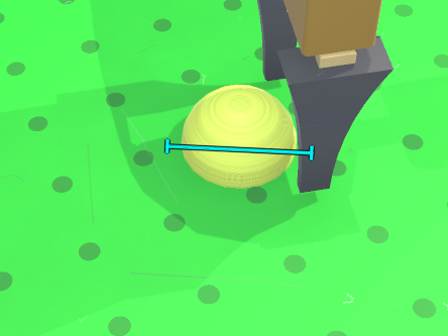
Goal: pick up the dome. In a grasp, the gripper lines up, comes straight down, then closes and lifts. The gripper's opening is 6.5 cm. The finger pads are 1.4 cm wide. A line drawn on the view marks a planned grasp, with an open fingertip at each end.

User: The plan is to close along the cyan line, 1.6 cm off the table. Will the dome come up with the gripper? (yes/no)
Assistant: no
